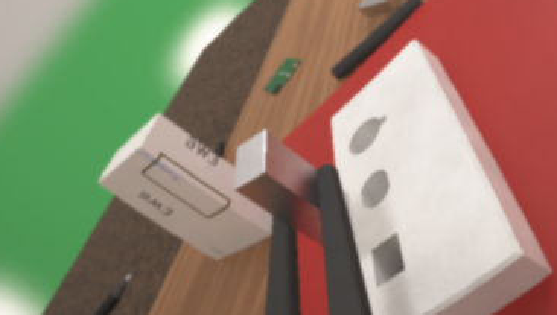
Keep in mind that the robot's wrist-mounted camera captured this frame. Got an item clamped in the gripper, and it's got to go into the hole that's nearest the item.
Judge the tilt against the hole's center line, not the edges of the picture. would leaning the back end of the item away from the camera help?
yes

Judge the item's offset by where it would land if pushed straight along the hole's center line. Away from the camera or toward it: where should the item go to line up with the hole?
Toward it

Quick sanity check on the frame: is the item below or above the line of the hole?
Above

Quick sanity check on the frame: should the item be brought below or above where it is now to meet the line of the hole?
Below

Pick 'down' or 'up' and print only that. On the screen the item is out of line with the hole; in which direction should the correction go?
down
